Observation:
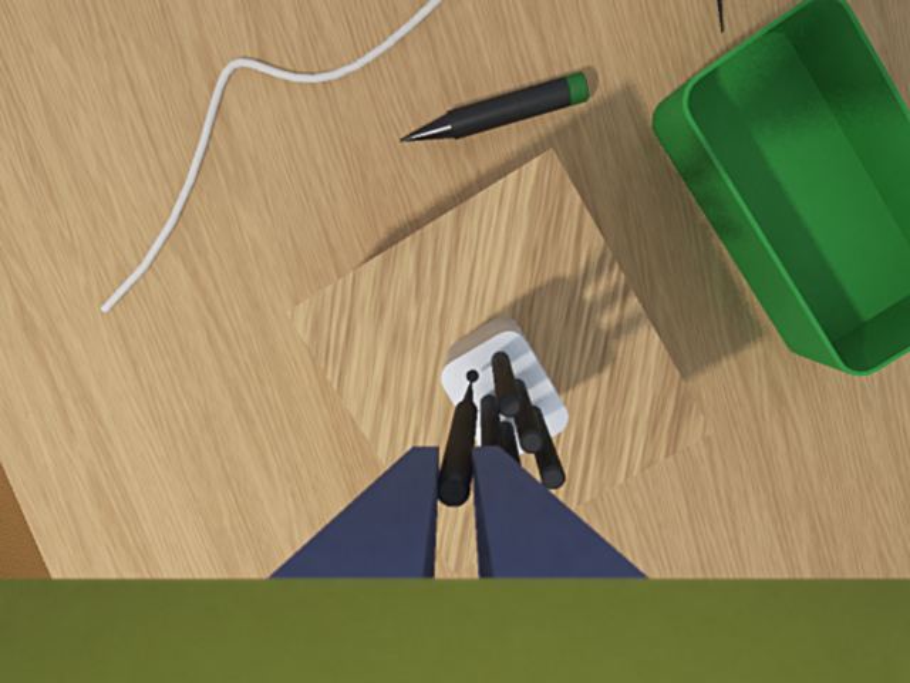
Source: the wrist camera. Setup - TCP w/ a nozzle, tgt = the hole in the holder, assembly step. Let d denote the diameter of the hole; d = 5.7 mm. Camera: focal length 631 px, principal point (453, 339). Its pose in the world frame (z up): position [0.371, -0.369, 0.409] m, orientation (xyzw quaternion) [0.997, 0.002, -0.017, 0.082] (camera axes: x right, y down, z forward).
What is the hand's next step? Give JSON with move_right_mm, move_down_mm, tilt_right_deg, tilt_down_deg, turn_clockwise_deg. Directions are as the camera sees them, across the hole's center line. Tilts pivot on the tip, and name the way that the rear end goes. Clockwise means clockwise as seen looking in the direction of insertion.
{"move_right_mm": 0.5, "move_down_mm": -0.4, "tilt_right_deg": 2, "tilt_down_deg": 2, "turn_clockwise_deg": 0}
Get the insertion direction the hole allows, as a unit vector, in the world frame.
[0.00, 0.00, -1.00]
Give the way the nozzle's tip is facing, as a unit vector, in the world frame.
[0.03, -0.03, -1.00]
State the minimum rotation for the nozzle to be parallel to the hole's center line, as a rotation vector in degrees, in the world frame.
[2, 2, 0]
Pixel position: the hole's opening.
(472, 376)
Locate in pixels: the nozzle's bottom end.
(471, 381)
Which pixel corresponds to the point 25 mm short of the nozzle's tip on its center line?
(468, 395)
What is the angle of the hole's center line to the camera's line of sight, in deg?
12.6 degrees
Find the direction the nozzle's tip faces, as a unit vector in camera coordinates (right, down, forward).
[0.06, -0.14, 0.99]
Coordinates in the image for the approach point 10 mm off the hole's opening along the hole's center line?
(472, 381)
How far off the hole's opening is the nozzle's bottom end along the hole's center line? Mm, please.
Unclear when looking along the axis: roughly 0 to 16 mm. A look from the side would settle it.
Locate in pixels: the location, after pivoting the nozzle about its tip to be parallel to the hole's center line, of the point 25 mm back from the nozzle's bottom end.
(470, 397)
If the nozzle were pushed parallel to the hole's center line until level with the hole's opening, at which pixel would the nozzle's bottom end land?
(471, 377)
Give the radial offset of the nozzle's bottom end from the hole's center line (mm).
0.6 mm
